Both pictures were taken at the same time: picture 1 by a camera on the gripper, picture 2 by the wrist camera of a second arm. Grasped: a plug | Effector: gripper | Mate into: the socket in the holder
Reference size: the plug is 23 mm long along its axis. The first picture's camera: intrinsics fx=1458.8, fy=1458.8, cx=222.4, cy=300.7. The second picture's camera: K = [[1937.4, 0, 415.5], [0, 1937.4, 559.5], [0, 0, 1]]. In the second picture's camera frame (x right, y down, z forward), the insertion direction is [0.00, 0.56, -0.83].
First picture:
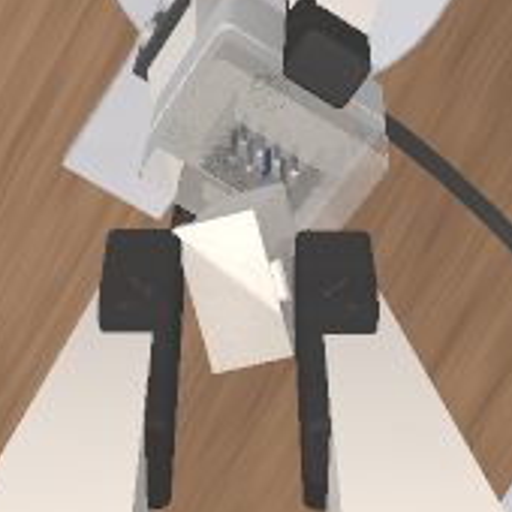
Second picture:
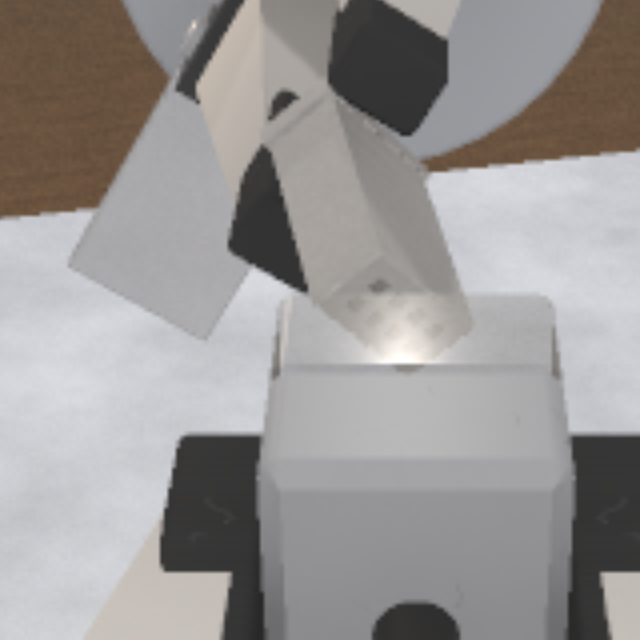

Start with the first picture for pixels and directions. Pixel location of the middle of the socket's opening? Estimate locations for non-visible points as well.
(262, 171)

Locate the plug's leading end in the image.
(265, 246)

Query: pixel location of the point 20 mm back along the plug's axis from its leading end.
(238, 285)

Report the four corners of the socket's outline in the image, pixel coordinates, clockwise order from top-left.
(233, 119), (325, 174), (290, 220), (200, 167)

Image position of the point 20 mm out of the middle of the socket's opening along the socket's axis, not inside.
(256, 251)

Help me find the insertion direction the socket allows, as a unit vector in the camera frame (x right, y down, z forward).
[0.06, -0.52, 0.85]

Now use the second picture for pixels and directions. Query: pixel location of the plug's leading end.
(395, 317)

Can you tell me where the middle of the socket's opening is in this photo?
(415, 445)

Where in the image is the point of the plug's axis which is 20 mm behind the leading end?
(350, 171)

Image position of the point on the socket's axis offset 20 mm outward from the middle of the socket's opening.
(415, 322)

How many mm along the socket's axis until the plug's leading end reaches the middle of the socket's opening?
21.2 mm

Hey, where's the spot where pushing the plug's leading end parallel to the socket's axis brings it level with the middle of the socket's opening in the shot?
(393, 447)

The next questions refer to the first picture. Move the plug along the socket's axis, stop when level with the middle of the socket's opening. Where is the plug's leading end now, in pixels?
(271, 161)

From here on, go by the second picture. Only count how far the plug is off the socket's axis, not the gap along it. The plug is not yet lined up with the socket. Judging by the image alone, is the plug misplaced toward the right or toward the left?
Toward the left

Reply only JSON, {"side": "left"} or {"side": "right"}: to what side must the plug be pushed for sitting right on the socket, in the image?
{"side": "right"}

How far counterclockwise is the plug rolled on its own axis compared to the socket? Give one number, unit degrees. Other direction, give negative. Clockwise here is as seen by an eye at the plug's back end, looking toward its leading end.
-40

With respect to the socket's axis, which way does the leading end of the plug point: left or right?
Right

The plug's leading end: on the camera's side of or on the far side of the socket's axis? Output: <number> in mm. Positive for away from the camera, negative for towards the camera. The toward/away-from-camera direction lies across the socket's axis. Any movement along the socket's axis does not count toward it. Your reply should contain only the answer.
0.2

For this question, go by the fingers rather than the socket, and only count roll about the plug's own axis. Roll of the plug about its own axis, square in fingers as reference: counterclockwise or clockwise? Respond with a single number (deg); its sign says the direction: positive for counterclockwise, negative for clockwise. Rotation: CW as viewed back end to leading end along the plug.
16

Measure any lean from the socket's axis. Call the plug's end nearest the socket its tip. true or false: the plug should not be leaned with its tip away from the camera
true

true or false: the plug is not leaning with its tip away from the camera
false

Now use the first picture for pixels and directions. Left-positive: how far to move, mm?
0.9 mm

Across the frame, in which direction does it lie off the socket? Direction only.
right
